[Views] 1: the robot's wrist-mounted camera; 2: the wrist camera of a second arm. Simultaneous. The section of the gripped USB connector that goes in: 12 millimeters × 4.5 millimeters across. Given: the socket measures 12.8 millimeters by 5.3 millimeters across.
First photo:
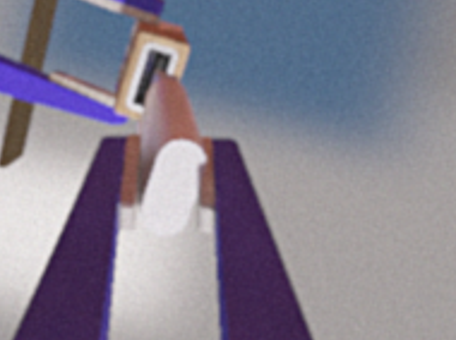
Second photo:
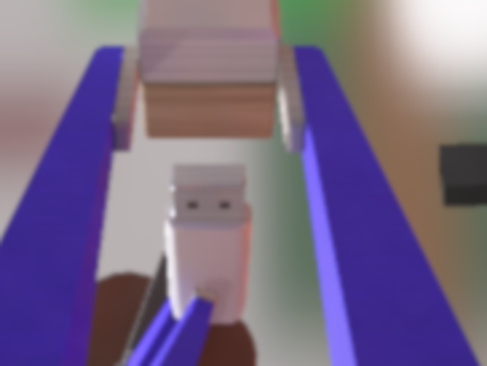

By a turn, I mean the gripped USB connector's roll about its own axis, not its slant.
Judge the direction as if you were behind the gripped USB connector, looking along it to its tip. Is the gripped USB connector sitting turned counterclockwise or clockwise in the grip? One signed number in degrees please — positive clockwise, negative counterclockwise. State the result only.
16

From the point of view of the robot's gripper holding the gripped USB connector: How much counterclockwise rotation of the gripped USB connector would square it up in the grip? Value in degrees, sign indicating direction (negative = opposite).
16

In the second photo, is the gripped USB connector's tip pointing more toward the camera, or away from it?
Toward
